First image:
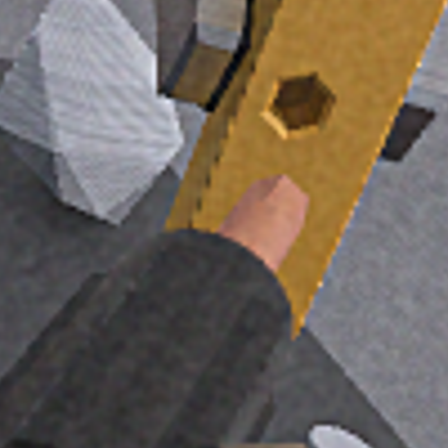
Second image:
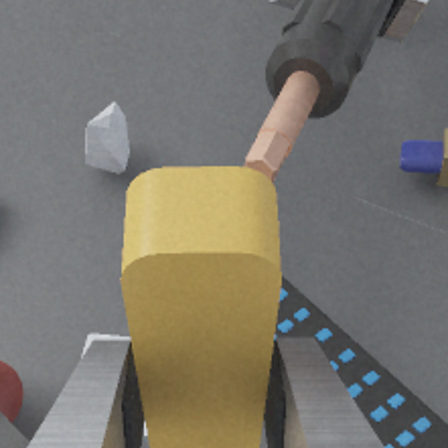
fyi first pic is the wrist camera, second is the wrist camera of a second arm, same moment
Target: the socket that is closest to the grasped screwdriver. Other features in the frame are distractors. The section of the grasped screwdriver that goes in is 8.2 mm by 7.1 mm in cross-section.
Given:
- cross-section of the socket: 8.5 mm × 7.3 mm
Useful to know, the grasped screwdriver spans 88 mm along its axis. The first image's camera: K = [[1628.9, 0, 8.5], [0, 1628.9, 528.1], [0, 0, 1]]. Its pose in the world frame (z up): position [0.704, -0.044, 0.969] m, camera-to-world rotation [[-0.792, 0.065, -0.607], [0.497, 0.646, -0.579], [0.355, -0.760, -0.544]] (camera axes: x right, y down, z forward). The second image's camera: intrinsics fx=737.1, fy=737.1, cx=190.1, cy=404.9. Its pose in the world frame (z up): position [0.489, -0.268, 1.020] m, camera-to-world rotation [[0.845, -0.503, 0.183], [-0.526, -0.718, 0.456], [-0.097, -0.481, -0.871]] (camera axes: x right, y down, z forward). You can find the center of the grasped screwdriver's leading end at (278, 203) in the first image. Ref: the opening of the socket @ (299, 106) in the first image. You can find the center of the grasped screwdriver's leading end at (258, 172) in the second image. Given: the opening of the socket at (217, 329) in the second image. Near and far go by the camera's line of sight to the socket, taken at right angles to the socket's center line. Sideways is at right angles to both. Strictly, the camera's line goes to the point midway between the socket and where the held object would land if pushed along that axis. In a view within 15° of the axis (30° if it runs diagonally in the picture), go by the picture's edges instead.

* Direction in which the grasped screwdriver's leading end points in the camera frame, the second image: [-0.37, 0.78, -0.50]
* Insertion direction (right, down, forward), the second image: [-0.01, 0.88, -0.47]
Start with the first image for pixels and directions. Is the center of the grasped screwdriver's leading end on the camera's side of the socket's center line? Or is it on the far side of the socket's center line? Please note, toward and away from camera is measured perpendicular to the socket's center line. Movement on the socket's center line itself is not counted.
Camera's side
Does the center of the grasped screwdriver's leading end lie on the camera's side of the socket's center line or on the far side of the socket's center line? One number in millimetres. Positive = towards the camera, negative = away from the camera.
6.1
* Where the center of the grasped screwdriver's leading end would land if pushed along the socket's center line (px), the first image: (239, 87)
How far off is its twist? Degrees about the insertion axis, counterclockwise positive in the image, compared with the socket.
+9
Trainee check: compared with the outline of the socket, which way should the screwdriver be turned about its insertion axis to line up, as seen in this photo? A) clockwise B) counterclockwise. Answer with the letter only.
A
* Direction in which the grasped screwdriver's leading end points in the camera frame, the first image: [0.37, -0.51, 0.78]
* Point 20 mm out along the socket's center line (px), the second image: (216, 247)
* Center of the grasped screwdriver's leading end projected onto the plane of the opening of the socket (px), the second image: (265, 328)
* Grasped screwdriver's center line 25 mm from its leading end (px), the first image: (222, 284)
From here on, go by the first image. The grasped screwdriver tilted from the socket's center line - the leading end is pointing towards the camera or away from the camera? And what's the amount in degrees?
11° away
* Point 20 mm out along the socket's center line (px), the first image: (321, 160)
